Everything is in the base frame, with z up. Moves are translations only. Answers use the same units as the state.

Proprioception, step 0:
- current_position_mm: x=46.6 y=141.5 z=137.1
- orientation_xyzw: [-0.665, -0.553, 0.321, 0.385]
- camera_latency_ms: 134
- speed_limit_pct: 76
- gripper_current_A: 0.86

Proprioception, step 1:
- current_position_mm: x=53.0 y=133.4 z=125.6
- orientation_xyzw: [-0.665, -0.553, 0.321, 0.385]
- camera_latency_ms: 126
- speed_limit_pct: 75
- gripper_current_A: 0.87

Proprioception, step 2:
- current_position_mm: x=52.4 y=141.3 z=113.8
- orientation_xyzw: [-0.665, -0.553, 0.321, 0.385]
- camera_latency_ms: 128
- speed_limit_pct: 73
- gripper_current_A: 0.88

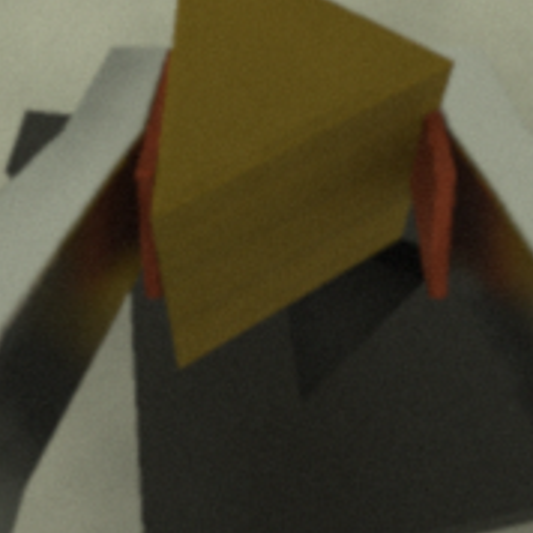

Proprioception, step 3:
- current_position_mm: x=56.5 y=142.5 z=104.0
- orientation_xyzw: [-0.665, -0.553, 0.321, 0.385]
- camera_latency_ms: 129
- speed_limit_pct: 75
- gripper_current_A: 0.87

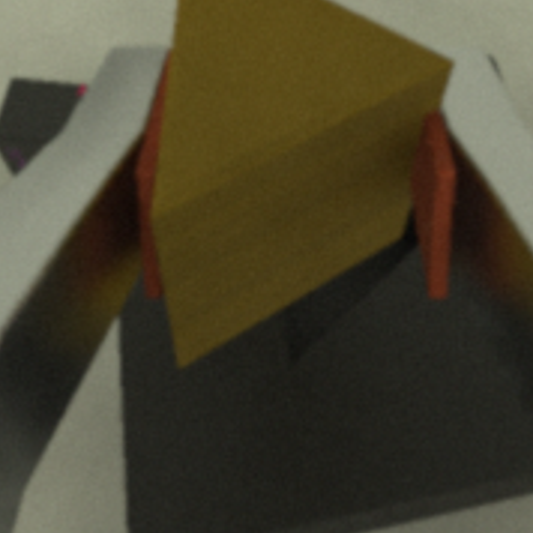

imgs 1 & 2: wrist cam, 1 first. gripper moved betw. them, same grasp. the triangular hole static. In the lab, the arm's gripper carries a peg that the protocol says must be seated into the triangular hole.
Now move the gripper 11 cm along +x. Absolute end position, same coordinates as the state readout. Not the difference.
x=166.5 y=142.5 z=104.0
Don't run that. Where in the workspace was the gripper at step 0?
x=46.6 y=141.5 z=137.1
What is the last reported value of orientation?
[-0.665, -0.553, 0.321, 0.385]
